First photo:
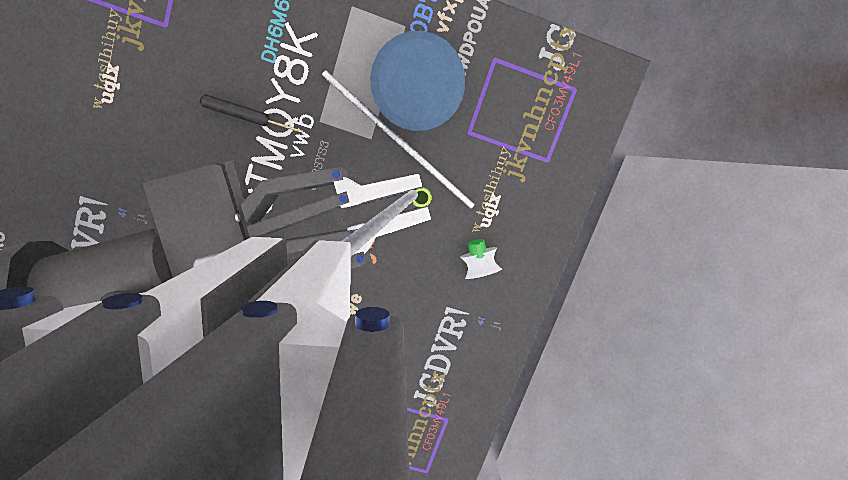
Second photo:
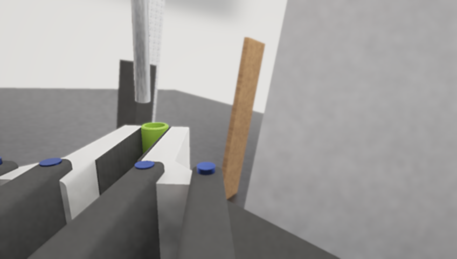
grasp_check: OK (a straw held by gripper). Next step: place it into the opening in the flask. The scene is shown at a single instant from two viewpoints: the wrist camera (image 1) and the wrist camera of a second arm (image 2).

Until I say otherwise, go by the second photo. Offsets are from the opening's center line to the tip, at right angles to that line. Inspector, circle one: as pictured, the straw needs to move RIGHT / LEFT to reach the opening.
Right
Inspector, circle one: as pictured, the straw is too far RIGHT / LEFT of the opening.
Left
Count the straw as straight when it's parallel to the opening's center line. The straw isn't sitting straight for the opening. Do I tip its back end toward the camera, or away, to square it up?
Away
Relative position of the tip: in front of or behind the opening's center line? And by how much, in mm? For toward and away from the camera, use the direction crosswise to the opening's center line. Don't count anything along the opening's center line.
in front, 3 mm
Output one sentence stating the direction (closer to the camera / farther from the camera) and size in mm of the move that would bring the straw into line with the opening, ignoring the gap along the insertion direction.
Move it 3 mm farther from the camera.
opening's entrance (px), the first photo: [421, 197]
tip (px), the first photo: [412, 194]
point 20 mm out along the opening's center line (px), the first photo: [421, 197]
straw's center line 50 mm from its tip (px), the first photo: [394, 209]
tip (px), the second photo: [142, 100]
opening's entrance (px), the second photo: [154, 125]
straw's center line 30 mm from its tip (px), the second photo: [140, 18]
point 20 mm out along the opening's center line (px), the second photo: [152, 77]
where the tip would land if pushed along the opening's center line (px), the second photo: [144, 127]
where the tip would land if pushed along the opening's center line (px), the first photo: [413, 194]
